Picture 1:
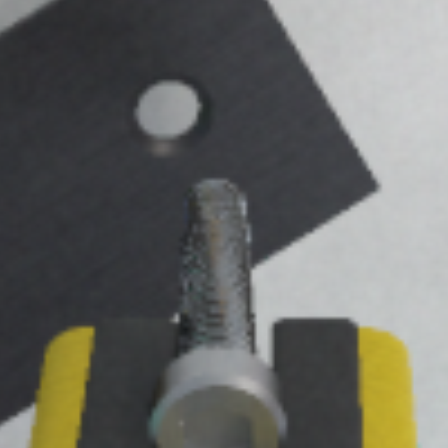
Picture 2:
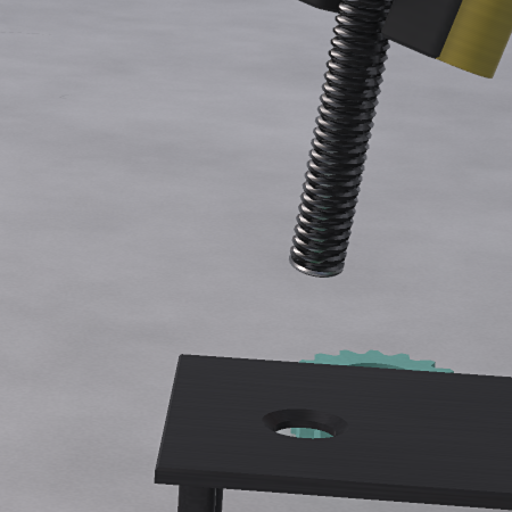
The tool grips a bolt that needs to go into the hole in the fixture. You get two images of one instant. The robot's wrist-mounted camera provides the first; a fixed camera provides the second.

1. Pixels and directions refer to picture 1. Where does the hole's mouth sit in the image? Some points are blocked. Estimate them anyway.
[170, 114]

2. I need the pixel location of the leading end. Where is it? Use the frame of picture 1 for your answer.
[215, 206]

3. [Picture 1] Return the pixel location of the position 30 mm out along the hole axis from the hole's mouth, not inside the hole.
[212, 213]

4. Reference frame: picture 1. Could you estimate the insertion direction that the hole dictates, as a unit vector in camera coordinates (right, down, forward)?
[-0.24, -0.45, 0.86]

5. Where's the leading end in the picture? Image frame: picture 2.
[315, 265]

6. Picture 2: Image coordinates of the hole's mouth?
[305, 423]

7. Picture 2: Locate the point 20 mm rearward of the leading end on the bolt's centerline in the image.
[342, 134]

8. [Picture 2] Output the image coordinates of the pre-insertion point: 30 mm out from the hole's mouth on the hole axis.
[318, 214]

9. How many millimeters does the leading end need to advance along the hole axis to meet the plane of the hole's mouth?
21.7 mm

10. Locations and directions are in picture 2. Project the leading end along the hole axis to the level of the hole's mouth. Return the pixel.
[305, 414]

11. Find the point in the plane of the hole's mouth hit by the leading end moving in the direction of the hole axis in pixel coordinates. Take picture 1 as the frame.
[184, 136]

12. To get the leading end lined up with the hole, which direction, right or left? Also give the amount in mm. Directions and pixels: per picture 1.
0.6 mm left

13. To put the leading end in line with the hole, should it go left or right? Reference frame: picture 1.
Left

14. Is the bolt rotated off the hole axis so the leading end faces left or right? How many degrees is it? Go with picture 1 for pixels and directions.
8 degrees right

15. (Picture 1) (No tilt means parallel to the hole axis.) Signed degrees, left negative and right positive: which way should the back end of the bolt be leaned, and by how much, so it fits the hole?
+8°

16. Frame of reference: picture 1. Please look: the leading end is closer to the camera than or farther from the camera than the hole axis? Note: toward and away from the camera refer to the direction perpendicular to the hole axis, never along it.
Farther

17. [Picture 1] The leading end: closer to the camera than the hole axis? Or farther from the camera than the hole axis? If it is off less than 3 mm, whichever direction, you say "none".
Farther

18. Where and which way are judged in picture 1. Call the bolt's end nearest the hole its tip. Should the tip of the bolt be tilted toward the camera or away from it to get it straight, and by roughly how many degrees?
Toward the camera, 9°

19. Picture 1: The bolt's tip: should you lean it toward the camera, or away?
toward

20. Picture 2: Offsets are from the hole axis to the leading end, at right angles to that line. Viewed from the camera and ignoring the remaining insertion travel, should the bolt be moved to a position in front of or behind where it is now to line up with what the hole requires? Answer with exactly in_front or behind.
in_front

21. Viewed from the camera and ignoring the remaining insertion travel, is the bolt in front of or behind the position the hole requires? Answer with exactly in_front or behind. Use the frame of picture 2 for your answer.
behind
